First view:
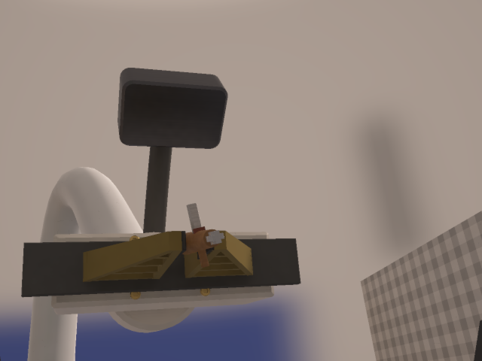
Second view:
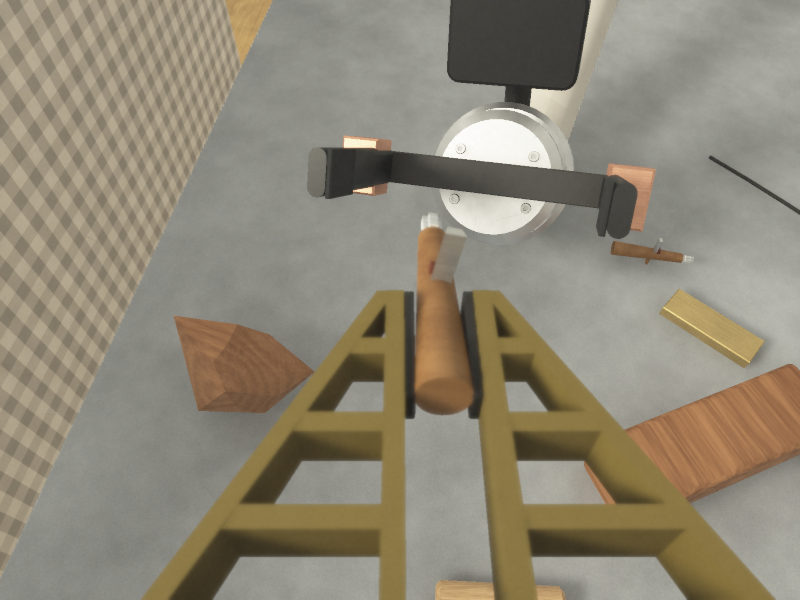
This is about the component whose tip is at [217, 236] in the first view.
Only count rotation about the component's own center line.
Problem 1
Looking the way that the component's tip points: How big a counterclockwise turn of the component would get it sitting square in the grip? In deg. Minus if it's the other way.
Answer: +12
